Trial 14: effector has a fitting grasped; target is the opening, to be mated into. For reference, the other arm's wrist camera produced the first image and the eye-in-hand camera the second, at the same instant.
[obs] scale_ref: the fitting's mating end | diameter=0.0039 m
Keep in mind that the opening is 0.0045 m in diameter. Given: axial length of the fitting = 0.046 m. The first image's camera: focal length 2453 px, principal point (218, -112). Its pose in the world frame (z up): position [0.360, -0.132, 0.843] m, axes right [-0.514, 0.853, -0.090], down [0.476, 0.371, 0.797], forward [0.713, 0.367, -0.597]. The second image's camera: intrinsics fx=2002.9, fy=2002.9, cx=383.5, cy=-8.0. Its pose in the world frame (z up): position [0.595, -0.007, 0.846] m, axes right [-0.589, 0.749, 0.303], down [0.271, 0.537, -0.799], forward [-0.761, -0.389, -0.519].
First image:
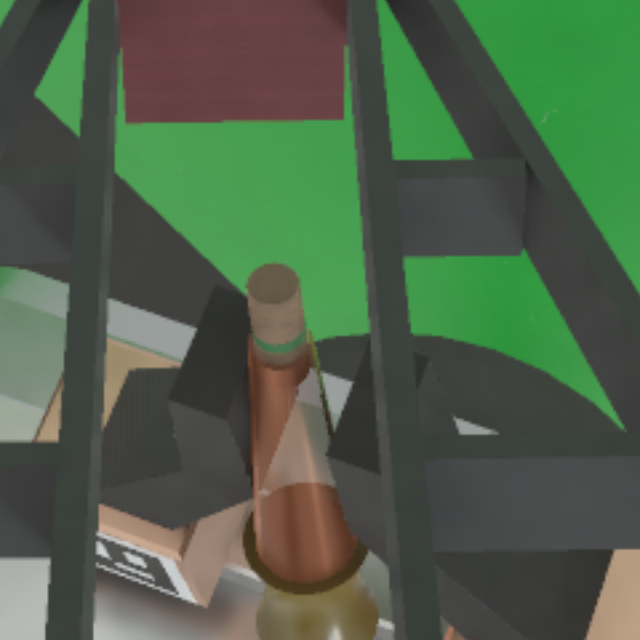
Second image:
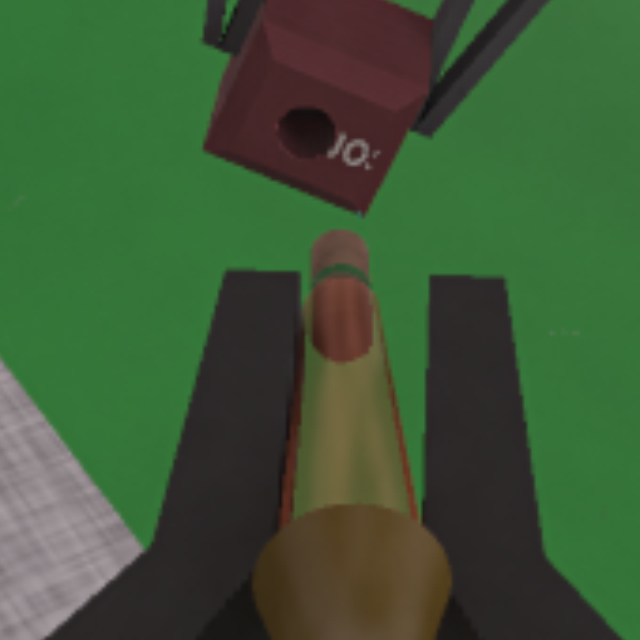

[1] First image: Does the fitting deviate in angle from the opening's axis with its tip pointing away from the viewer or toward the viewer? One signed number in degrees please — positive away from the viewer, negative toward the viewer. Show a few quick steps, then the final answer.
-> Tip at (272, 283)
30 mm back along its center line: (303, 514)
If it were straight, that would be at (272, 511)
The difference has a component of 3.6 px toward the viewer
At about 10.89 px/mm, that's 3.6 / 10.89 = 0.3 mm
Its rear end leans asin(0.3 / 30) = 1° that way, so its tip points away from the viewer
=> 1
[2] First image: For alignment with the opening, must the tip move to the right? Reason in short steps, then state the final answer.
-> Tip at (272, 283), opening at (227, 66)
Gap along the axis ≈ 20.4 mm
Pushed straight in, it lands at (272, 95)
Its miss has a component of 44.9 px to the right
Scale that way ≈ 15.01 px/mm
Offset = 44.9 / 15.01 = 3.0 mm
=> no
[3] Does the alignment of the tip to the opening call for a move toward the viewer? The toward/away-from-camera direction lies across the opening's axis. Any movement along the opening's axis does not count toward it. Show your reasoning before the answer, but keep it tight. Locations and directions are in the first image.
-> The first image: tip at (272, 283), opening at (227, 66)
The second image: tip at (339, 253), opening at (306, 133)
Let g be the gap along the axis, d the offset away from the first image's camera, and s the offset to the right in the first image
s ≈ 3.0 mm
In the first image it looks 15.7 mm out along the axis: 0.67 g - 0.74 d + 0.01 s = 15.7
In the second image it looks 7.6 mm out along the axis: 0.45 g + 0.86 d + 0.22 s = 7.6
Solving: g = 20.5 mm, d = -2.6 mm
=> no
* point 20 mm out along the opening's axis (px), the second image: (284, 264)
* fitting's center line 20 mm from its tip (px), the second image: (346, 430)
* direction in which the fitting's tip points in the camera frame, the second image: [-0.04, -0.40, 0.91]
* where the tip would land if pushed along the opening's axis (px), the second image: (354, 120)
